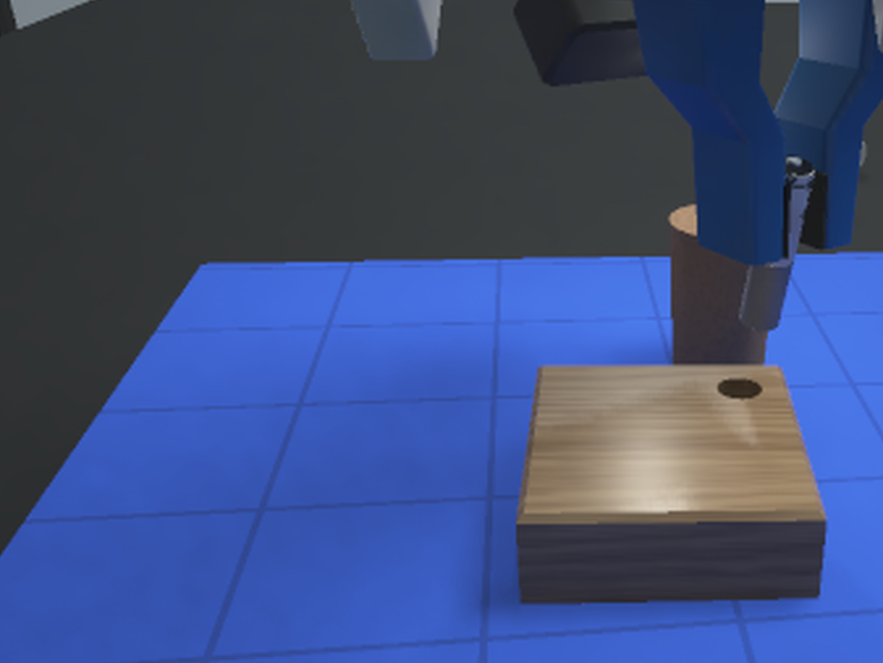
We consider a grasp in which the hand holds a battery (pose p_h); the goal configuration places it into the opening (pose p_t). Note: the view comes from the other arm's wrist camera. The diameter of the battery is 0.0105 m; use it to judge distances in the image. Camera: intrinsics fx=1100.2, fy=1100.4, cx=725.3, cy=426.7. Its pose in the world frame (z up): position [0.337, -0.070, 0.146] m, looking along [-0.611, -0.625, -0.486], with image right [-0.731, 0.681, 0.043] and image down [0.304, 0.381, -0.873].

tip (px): [758, 320]
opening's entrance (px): [739, 388]
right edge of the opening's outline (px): [762, 389]
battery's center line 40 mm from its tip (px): [790, 180]
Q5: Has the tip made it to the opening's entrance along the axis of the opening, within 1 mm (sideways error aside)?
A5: no
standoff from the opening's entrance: 10.3 mm
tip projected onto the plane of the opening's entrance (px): [756, 357]
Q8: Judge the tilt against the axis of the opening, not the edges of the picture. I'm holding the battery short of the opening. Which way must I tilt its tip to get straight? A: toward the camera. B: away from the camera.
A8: A
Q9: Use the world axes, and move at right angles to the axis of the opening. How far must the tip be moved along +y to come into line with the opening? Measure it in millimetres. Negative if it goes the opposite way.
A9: 10.3
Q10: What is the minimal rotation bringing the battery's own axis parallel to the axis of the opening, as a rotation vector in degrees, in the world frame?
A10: [12, -1, 0]
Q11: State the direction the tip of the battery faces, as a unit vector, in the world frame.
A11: [-0.02, -0.21, -0.98]
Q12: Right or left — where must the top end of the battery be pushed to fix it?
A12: It must be pushed to the left.
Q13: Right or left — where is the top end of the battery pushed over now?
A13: It is pushed over to the right.
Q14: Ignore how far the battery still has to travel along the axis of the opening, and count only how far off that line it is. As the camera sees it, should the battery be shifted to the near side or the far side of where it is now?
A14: the near side
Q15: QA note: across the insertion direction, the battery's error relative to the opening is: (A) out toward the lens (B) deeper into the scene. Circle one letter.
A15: B
